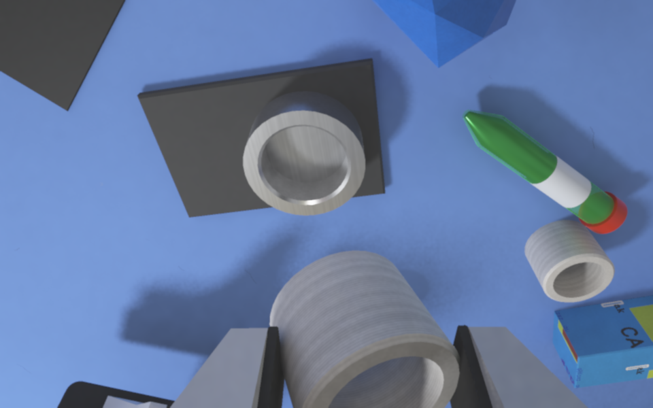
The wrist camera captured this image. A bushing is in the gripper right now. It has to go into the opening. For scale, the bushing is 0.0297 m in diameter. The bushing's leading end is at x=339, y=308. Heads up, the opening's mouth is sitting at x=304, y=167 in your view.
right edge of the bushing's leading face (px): x=402, y=295
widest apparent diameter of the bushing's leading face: 142 px
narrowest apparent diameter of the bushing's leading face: 97 px
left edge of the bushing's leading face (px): x=269, y=322
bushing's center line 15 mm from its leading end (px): x=366, y=364
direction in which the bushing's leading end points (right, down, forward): [-0.32, -0.48, 0.82]
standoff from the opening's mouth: 74.5 mm
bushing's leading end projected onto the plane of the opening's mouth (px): x=335, y=141
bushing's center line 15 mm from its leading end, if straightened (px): x=340, y=372
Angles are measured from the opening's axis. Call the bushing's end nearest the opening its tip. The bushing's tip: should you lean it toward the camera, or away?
toward
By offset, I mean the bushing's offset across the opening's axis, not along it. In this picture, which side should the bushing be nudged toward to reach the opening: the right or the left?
It should be nudged toward the left.
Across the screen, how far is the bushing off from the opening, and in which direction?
10.7 mm to the right
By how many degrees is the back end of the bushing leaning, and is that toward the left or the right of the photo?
18.2°, toward the right.
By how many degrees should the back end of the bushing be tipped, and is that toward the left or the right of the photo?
18.2°, toward the left.
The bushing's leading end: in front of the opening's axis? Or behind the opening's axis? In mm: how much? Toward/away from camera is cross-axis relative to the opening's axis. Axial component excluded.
11.1 mm in front
